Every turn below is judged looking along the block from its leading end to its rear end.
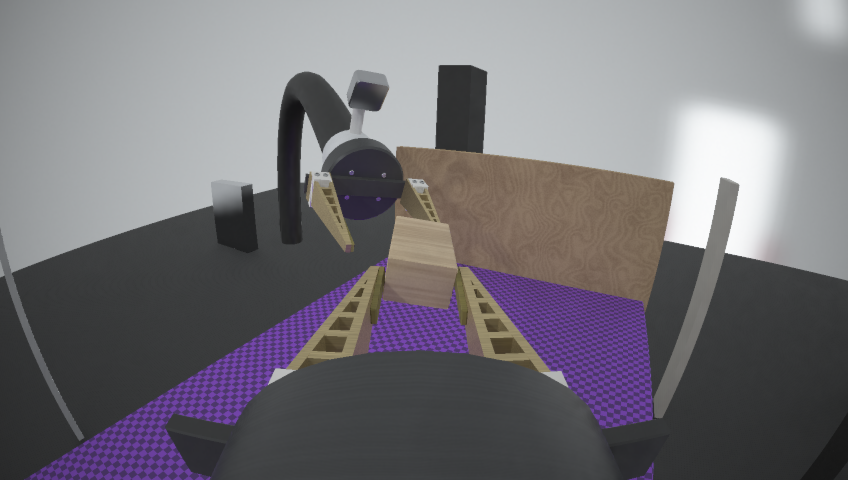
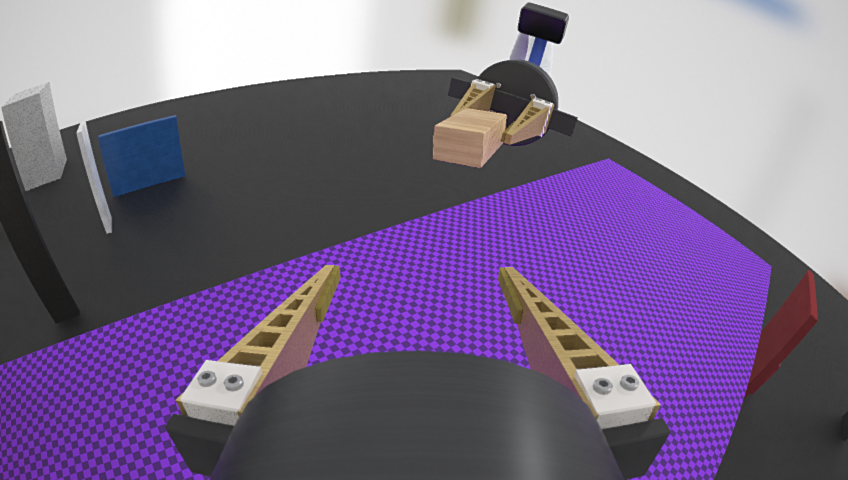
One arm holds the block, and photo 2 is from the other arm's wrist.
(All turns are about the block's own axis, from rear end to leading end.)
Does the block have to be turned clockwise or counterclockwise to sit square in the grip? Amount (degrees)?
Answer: 9° clockwise
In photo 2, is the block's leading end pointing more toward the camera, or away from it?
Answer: toward
